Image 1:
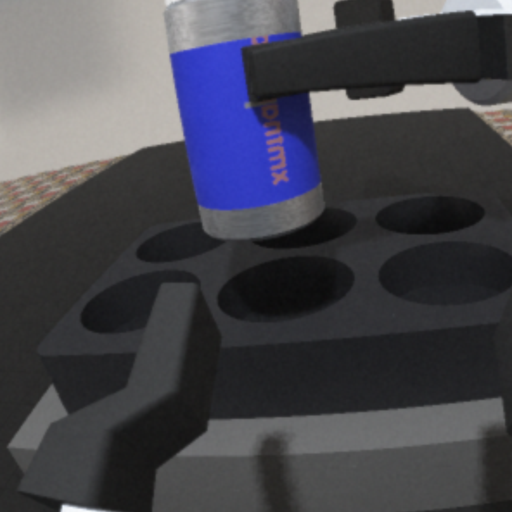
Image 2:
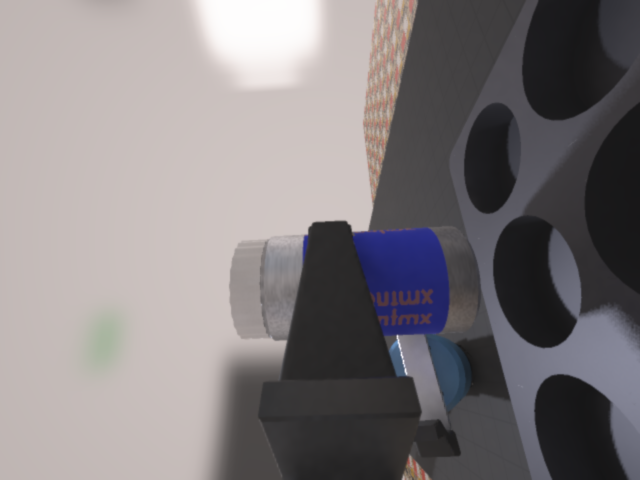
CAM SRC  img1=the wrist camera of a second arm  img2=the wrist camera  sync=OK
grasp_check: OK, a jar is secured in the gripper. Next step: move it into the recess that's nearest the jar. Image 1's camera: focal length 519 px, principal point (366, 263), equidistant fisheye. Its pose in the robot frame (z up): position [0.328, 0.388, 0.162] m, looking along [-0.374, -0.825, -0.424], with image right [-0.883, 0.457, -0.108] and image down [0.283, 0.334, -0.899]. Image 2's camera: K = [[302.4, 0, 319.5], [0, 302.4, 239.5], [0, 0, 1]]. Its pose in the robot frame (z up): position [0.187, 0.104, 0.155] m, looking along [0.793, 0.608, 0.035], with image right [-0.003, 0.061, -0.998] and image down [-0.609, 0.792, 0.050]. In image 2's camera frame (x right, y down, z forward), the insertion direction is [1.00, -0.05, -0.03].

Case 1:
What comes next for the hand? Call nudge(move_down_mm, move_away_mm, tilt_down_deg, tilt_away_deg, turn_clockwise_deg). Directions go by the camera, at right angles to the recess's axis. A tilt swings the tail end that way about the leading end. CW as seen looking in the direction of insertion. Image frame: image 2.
nudge(2.2, -2.0, 0, 0, 0)
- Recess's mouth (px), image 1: (285, 285)
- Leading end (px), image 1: (264, 219)
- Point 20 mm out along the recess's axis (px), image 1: (276, 240)
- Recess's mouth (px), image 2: (527, 279)
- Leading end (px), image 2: (457, 277)
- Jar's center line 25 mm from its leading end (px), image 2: (401, 280)
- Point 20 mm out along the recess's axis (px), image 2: (481, 281)
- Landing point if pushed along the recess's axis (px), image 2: (524, 274)
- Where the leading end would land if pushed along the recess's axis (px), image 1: (278, 287)
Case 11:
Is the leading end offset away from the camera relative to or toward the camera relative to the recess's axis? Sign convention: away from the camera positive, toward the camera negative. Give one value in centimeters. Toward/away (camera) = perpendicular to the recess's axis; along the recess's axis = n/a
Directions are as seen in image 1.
-0.06
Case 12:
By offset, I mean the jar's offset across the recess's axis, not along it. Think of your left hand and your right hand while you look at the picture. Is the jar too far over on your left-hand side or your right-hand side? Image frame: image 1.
It's too far over on the left-hand side.
